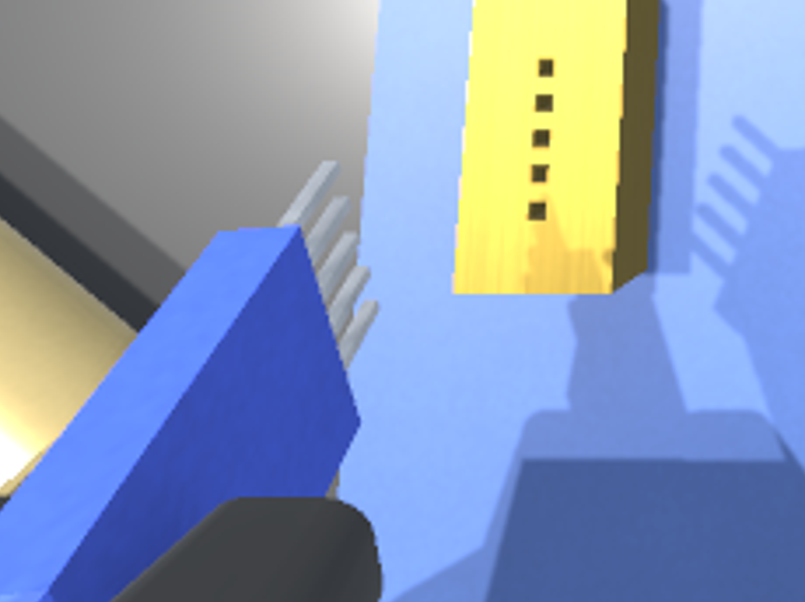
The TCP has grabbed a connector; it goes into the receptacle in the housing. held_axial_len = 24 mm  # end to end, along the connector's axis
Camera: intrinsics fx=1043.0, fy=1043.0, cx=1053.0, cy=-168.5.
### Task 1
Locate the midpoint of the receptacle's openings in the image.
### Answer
[541, 138]

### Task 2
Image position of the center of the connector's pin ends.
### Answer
[353, 237]

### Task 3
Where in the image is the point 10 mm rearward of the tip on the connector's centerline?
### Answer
[258, 390]

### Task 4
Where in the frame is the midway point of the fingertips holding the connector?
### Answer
[172, 540]

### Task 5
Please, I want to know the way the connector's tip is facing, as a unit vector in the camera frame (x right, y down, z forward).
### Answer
[-0.15, -0.39, 0.91]

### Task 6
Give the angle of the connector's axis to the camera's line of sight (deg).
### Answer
47°

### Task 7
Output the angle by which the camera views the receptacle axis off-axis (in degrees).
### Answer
27°

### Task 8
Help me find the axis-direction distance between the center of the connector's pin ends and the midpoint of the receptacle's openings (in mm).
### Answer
16.5 mm

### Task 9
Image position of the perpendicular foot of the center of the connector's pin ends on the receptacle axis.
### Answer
[396, 183]

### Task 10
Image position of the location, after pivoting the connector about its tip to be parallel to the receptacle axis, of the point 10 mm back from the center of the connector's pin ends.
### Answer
[209, 289]

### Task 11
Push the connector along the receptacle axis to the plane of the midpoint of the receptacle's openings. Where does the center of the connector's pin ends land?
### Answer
[507, 181]

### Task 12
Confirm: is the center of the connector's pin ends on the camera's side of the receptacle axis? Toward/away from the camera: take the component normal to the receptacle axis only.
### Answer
no

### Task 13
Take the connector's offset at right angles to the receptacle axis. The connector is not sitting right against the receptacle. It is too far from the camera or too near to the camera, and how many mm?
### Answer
Too far from the camera, by 3.1 mm.
